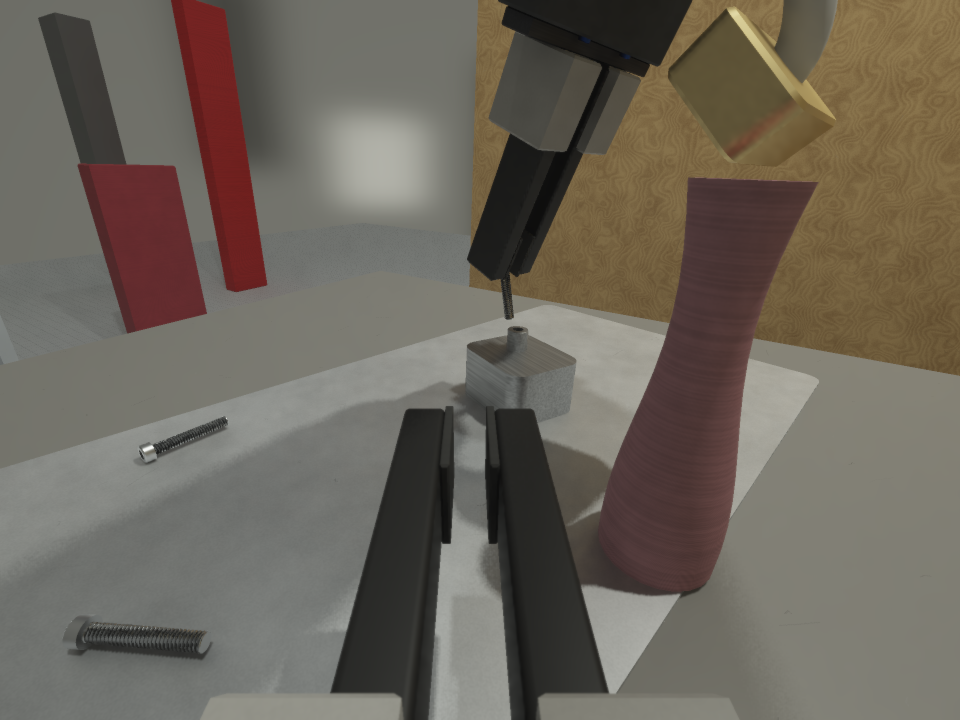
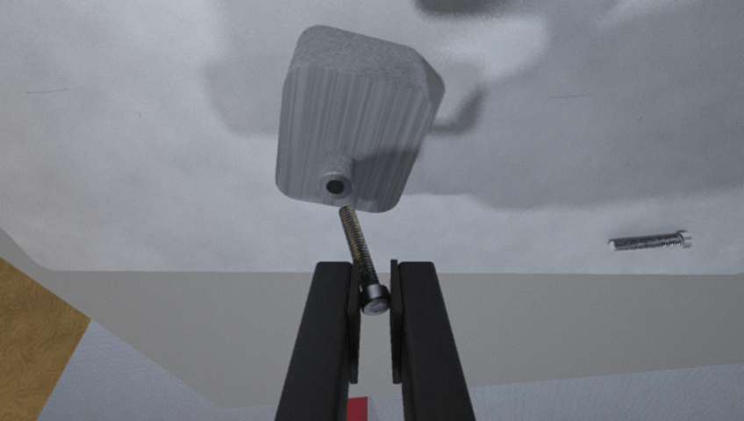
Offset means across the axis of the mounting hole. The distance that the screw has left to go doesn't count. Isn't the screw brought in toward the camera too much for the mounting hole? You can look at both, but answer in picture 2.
No
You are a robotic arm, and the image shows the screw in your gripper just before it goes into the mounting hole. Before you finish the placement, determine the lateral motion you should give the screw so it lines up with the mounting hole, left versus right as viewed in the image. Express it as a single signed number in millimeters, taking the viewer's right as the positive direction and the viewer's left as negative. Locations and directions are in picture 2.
-4.5 mm
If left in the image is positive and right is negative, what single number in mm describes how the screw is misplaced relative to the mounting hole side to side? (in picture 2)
-4.5 mm
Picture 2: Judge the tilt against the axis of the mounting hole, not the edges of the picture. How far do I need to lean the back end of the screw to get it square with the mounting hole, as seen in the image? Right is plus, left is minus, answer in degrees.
-15°
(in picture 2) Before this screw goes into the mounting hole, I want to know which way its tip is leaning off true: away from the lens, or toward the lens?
Away from the lens
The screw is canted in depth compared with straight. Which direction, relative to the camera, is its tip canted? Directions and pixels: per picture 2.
Away from the camera
